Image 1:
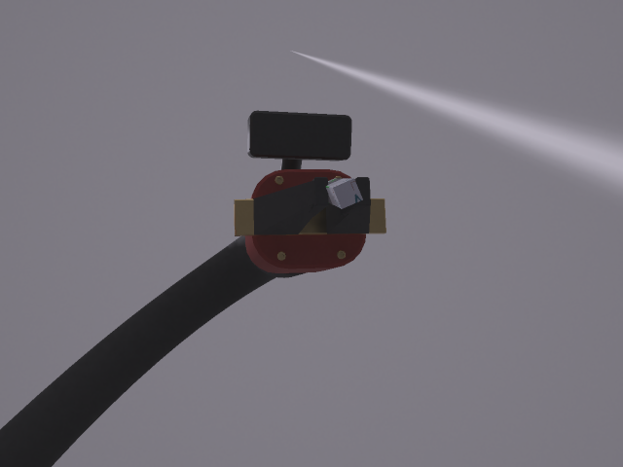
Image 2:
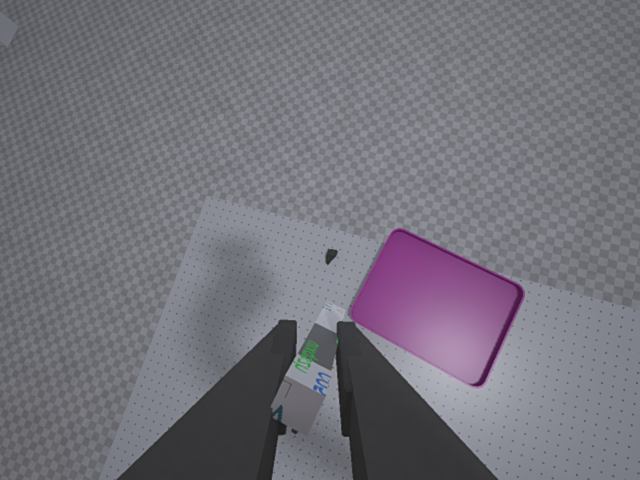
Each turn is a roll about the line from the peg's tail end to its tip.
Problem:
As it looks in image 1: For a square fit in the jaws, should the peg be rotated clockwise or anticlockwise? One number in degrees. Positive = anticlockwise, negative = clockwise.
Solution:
-23
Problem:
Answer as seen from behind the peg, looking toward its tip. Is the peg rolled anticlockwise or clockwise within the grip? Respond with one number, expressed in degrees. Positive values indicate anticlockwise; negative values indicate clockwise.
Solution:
-23
